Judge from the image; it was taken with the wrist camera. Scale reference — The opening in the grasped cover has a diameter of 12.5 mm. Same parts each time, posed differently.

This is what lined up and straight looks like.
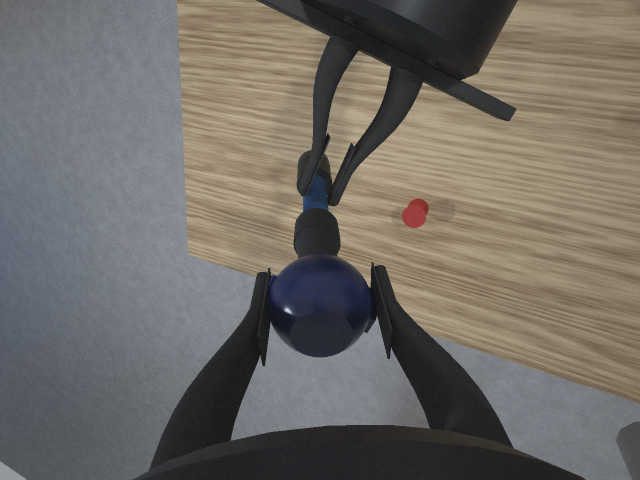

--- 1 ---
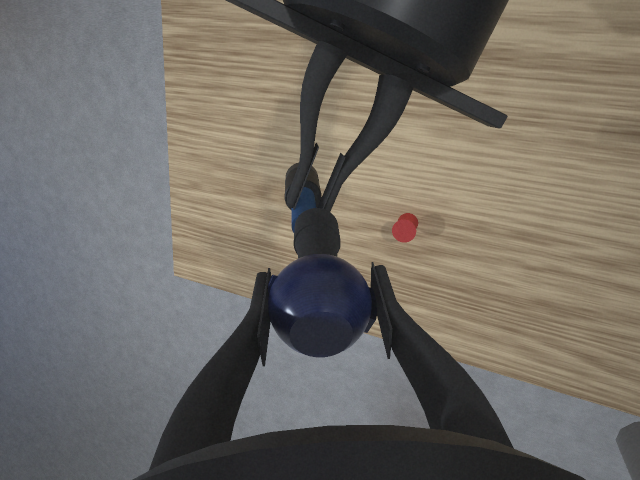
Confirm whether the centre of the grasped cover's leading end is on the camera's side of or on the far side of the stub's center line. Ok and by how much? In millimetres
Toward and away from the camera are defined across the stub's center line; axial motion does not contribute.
0.6 mm to the camera's side
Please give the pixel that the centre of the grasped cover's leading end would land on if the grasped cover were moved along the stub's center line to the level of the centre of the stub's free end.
[316, 224]
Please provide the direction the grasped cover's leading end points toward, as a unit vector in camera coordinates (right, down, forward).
[-0.03, -0.51, 0.86]

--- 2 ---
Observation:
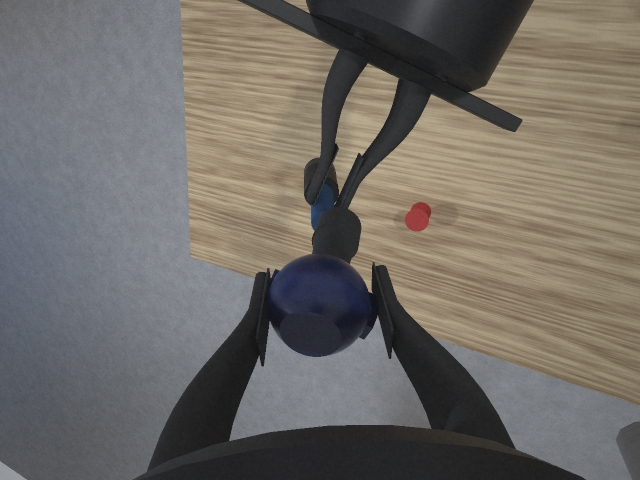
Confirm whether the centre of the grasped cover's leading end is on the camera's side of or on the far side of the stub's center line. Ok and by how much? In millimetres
4.5 mm to the camera's side
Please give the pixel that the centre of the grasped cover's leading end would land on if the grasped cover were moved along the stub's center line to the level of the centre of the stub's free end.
[337, 212]
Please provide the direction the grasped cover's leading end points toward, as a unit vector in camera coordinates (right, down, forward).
[0.17, -0.52, 0.84]

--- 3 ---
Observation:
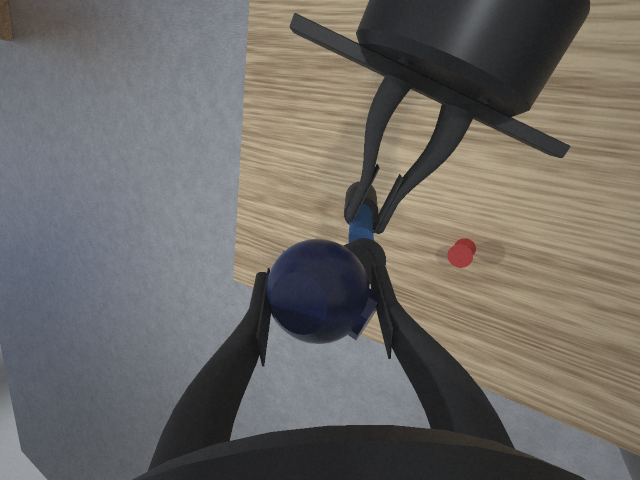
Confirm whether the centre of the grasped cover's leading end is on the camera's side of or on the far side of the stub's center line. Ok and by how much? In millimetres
1.7 mm to the far side
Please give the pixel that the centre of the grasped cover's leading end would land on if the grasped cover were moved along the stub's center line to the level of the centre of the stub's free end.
[364, 242]
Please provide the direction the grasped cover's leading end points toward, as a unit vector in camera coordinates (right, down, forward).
[0.41, -0.15, 0.90]

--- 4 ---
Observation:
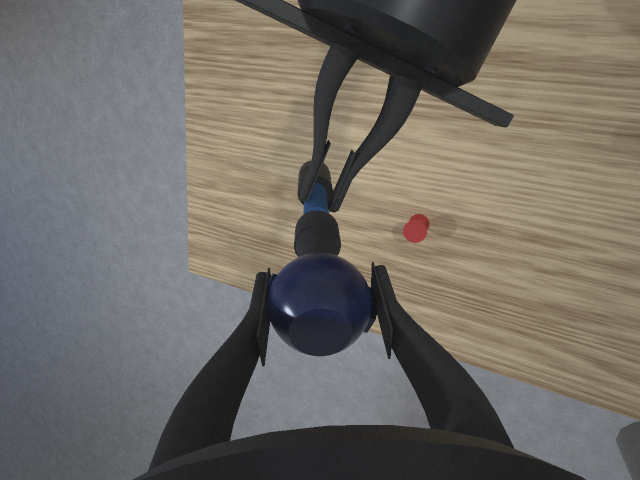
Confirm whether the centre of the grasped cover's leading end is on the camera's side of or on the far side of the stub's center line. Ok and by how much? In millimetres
0.0 mm
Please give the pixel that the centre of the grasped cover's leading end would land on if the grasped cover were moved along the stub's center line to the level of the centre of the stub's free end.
[316, 219]
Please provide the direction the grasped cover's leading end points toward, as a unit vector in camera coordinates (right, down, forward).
[-0.03, -0.48, 0.87]

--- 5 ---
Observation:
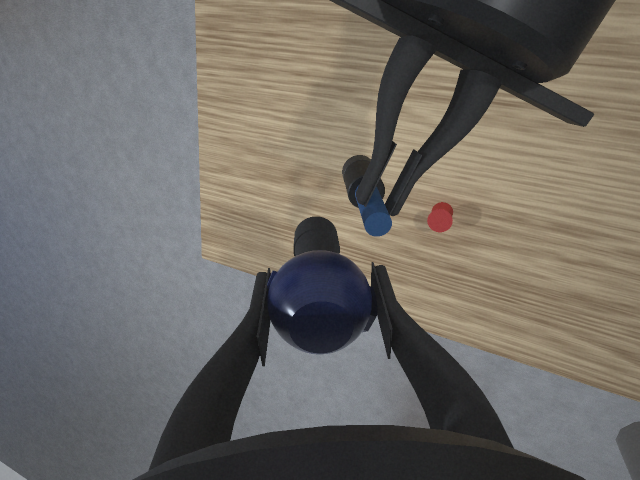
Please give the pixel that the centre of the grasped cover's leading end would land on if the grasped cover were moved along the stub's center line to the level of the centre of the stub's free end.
[315, 234]
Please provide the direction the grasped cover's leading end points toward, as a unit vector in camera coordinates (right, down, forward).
[-0.04, -0.41, 0.91]

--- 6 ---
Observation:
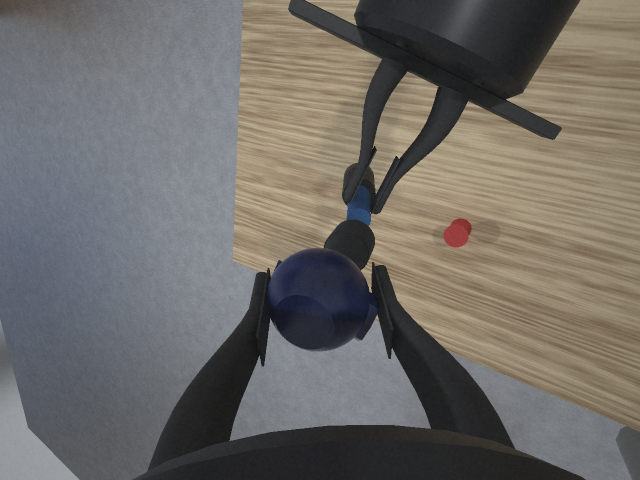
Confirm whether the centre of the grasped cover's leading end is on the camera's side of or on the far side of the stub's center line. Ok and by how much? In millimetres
1.5 mm to the camera's side
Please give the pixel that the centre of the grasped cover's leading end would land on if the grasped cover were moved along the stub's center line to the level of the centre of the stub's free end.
[354, 217]
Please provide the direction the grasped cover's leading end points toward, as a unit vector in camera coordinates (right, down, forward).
[0.30, -0.37, 0.88]

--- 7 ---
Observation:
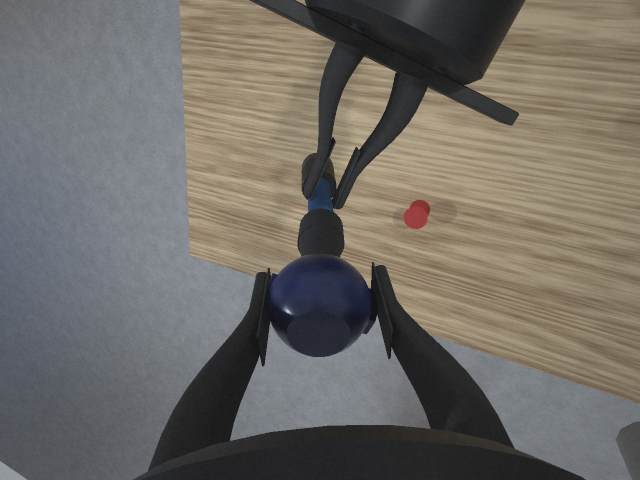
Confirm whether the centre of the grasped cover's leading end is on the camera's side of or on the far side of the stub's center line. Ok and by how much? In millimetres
1.9 mm to the camera's side
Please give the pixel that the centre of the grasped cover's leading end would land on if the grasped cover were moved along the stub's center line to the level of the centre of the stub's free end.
[320, 213]
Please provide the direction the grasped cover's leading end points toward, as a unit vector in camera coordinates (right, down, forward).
[0.01, -0.51, 0.86]
